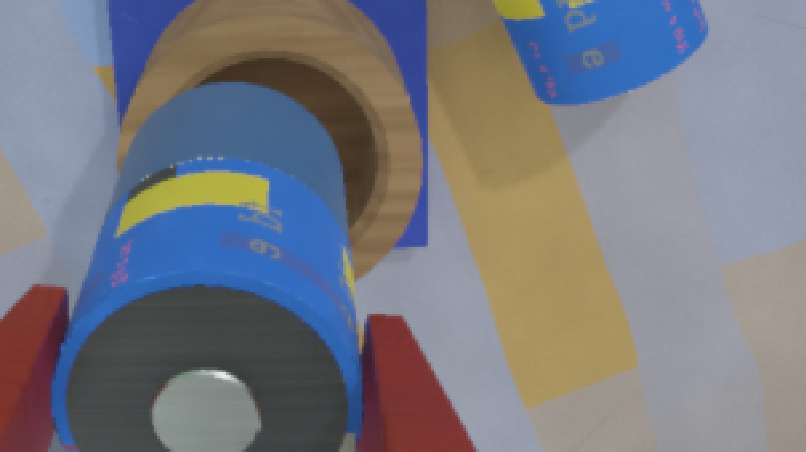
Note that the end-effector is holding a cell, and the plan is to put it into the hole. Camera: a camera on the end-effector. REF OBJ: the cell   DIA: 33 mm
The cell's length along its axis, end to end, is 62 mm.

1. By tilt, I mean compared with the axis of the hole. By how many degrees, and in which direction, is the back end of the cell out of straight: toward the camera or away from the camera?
2°, away from the camera
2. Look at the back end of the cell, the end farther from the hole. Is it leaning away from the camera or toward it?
Away
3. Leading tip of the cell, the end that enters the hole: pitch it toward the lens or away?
Away
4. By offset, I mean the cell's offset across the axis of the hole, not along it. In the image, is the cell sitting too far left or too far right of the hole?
Left
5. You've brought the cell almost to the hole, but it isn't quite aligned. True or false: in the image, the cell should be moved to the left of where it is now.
False
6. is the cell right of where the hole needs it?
no
